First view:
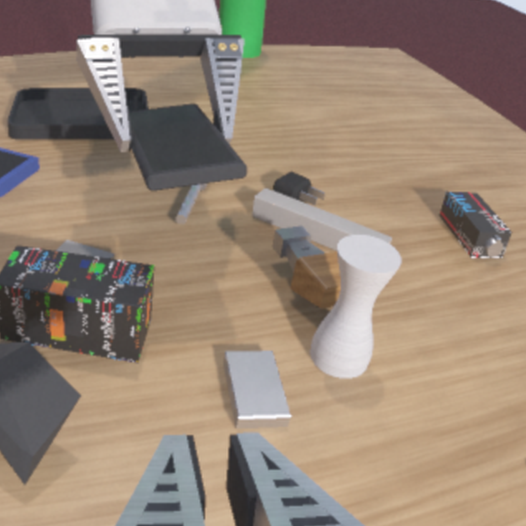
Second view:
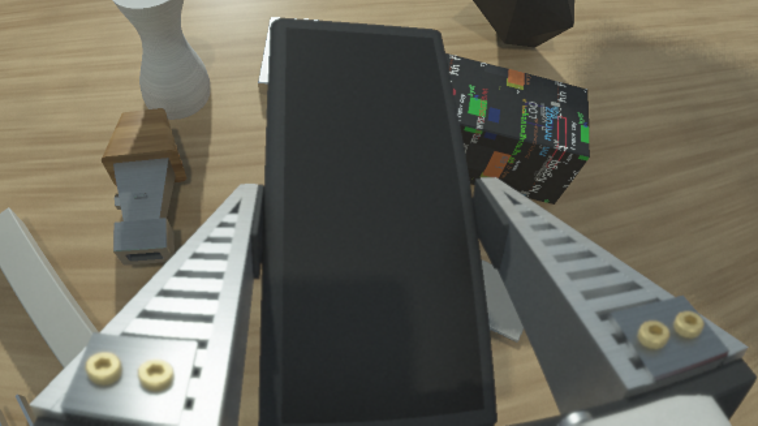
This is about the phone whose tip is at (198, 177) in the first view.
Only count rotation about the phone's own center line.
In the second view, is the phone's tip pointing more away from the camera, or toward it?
away
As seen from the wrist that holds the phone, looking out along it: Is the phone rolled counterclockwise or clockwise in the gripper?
clockwise
